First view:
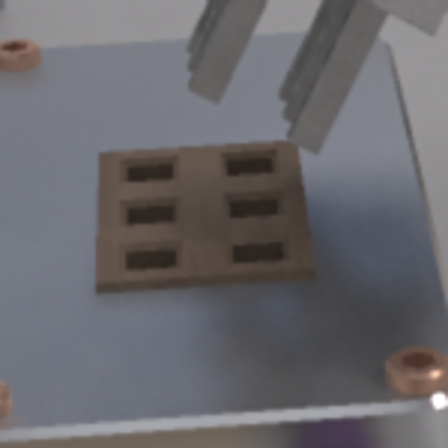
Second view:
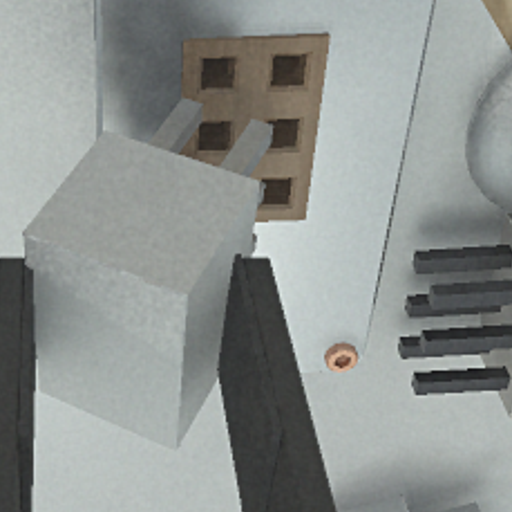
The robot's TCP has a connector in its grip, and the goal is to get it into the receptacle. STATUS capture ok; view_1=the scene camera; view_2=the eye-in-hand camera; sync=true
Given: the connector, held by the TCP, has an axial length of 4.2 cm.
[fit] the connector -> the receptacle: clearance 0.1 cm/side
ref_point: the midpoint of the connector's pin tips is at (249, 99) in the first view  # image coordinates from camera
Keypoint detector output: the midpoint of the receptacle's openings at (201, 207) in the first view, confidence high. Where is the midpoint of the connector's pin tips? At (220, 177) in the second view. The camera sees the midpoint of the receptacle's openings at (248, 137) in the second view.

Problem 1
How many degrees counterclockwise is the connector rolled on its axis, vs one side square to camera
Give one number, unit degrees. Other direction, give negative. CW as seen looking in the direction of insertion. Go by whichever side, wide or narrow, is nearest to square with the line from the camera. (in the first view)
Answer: 6

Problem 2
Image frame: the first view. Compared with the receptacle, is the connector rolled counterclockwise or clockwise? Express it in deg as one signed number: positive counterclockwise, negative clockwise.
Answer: -3

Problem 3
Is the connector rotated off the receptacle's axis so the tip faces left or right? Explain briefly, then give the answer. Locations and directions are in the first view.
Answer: Tip at (249, 99)
10 mm back along its center line: (288, 18)
If it were straight, that would be at (243, 12)
The difference has a component of 45.3 px right
At about 8.98 px/mm, that's 45.3 / 8.98 = 5.0 mm
Its back end leans asin(5.0 / 10) = 30° that way, so its tip points left
Answer: Left

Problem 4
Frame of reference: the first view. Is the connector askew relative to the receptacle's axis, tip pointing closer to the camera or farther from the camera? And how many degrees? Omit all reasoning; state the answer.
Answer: Closer, 11°

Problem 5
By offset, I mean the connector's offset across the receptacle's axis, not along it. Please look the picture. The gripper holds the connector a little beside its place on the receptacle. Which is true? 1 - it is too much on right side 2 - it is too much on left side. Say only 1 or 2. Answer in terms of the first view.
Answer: 1

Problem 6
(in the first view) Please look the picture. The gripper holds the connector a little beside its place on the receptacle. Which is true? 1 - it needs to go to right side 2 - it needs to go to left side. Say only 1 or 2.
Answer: 2
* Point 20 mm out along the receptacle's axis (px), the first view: (187, 39)
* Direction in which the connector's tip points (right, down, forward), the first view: [-0.46, 0.82, 0.34]
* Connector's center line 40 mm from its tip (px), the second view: (109, 341)
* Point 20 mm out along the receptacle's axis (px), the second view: (265, 197)
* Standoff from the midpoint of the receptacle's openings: 12.6 mm
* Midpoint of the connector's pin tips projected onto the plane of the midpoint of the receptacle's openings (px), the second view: (212, 139)
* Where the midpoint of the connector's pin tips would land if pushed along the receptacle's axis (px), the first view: (256, 202)
